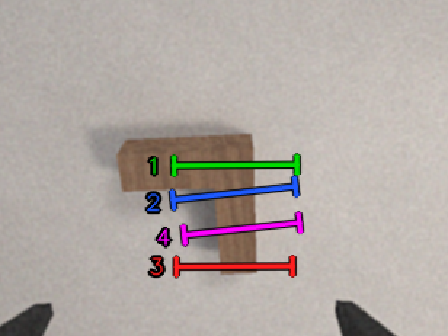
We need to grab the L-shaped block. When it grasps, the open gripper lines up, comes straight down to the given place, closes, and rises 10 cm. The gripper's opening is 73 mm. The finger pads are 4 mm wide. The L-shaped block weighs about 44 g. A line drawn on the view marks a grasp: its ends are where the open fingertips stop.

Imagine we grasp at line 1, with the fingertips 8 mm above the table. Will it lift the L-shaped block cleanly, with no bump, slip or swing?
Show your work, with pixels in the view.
Open fingertips: (173, 165) and (296, 164)
Way in: a finger hits the L-shaped block at (170, 179).
Answer: No
